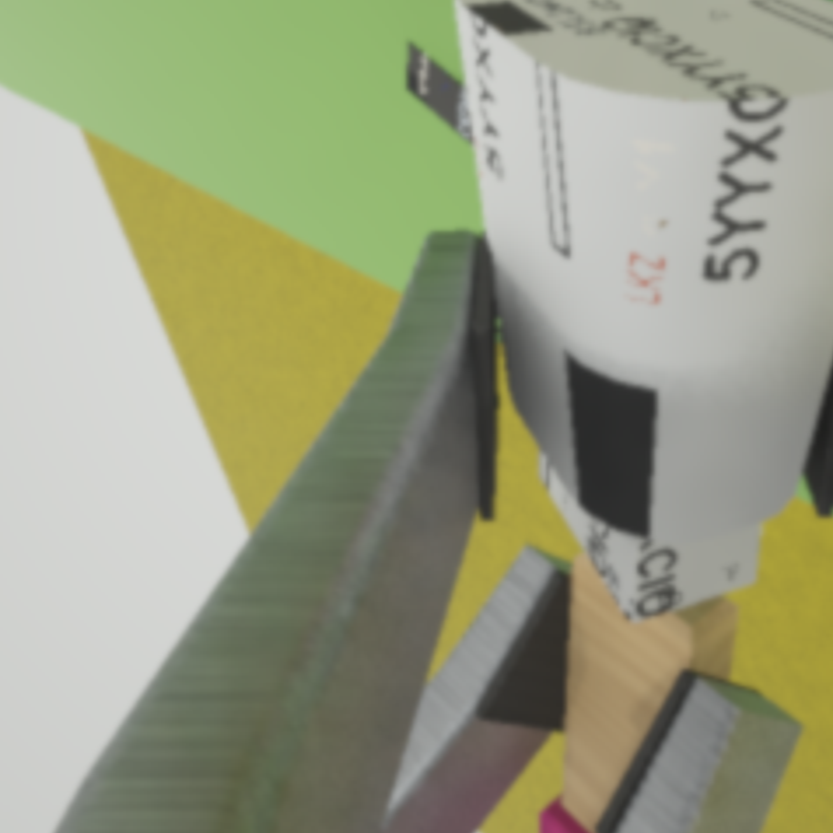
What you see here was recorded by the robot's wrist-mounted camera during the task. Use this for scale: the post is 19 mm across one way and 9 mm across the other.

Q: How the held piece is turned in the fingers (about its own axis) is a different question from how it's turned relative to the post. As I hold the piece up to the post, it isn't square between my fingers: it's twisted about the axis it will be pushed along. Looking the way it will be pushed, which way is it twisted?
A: Counterclockwise

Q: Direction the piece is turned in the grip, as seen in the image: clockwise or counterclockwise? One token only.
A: counterclockwise

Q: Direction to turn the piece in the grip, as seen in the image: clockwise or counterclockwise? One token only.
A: clockwise

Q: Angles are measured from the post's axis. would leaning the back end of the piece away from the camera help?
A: yes

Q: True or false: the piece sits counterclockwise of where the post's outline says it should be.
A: False.

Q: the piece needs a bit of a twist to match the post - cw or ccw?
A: ccw

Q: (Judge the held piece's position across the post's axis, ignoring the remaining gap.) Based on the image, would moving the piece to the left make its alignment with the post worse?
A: Yes

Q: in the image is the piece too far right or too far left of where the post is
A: too far left

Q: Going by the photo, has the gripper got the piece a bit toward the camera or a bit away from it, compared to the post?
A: A bit toward the camera, 2.7 mm.

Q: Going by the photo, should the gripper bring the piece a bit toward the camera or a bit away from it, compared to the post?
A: A bit away from the camera, 2.7 mm.

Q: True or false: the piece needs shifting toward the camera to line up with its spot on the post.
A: False
